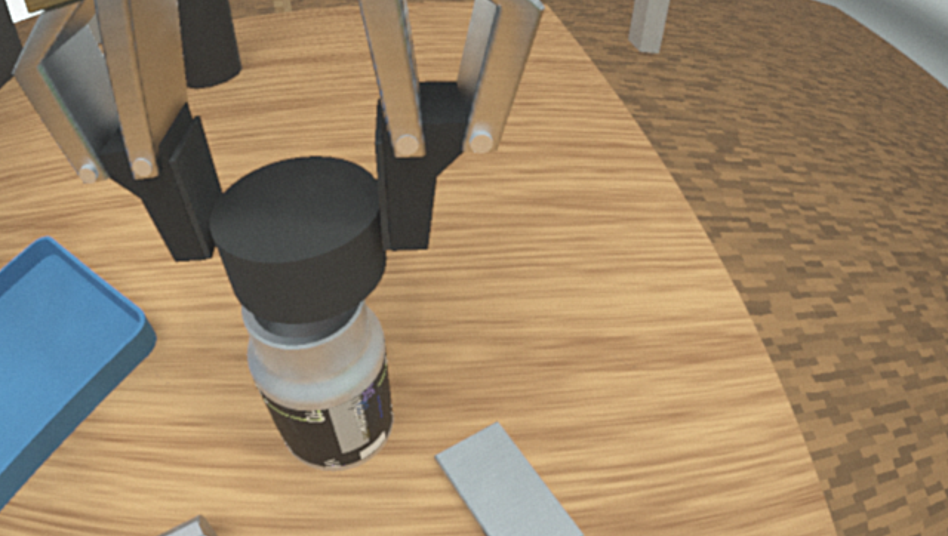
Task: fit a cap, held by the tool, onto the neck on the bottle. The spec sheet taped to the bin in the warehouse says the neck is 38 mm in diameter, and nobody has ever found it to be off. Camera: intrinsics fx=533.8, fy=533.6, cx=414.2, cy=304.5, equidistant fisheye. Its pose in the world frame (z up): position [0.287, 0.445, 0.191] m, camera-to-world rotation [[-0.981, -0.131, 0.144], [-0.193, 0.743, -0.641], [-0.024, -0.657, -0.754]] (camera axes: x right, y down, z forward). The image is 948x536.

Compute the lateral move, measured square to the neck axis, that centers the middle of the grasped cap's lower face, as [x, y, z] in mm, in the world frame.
[4.3, 0.7, 0.0]
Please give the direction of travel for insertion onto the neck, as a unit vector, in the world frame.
[0.00, 0.00, -1.00]
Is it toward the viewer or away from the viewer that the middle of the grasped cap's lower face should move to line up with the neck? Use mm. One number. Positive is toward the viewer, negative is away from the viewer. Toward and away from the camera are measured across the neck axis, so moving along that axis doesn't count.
-1.5
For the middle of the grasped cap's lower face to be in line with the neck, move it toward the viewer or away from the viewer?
Away
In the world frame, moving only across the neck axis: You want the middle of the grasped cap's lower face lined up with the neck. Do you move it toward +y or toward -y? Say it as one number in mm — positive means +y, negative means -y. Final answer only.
0.7
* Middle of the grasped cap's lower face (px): (307, 263)
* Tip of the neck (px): (301, 296)
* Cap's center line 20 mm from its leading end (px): (295, 207)
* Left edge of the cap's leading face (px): (231, 283)
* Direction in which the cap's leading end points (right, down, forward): [0.03, 0.67, 0.74]
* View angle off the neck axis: 44°
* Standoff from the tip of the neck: 13.8 mm
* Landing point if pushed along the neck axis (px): (315, 296)
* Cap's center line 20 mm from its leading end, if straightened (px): (295, 207)
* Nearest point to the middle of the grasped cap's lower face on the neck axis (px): (292, 263)
